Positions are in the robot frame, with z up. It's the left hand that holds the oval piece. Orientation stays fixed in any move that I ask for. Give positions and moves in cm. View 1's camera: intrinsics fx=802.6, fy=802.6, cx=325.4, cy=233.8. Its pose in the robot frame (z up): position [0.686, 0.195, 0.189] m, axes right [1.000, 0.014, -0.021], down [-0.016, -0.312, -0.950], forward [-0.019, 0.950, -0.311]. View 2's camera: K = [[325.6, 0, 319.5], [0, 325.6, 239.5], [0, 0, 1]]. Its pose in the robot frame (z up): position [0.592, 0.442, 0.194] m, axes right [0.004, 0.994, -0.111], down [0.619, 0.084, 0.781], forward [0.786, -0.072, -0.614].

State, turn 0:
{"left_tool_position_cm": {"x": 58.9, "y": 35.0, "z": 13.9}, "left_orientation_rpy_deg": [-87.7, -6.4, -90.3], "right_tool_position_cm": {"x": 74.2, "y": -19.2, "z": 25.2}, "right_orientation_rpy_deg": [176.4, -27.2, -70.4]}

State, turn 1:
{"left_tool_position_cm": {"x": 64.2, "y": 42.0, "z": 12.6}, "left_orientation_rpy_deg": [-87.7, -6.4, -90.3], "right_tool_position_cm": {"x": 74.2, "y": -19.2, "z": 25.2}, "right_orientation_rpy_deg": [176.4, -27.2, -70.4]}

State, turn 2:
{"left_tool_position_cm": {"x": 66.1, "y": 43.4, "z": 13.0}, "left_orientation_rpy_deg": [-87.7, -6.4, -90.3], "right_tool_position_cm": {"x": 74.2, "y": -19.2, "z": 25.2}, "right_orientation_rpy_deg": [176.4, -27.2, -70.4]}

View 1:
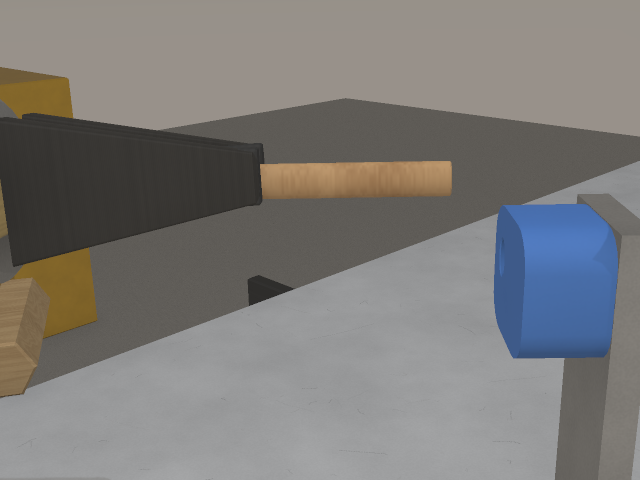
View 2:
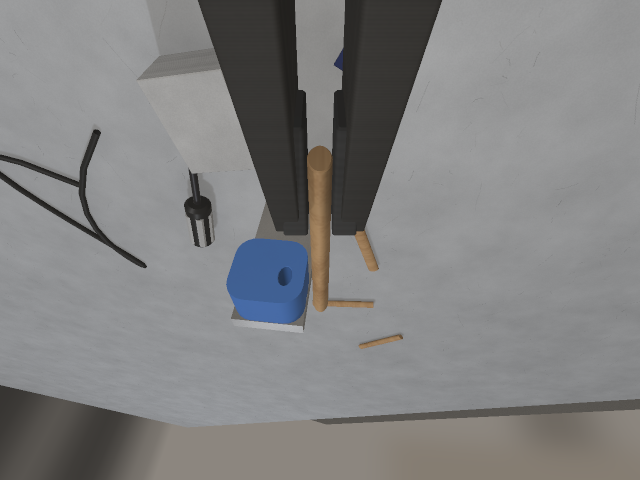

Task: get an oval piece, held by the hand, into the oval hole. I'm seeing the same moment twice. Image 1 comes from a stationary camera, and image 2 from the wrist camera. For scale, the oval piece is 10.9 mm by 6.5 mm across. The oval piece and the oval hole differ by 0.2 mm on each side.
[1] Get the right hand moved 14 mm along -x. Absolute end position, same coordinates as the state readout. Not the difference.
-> {"x": 72.8, "y": -19.2, "z": 25.2}
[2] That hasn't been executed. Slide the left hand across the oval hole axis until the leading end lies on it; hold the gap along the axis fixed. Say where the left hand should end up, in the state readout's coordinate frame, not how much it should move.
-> {"x": 66.1, "y": 41.4, "z": 11.1}
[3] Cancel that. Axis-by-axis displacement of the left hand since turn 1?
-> {"x": 1.9, "y": 1.4, "z": 0.4}
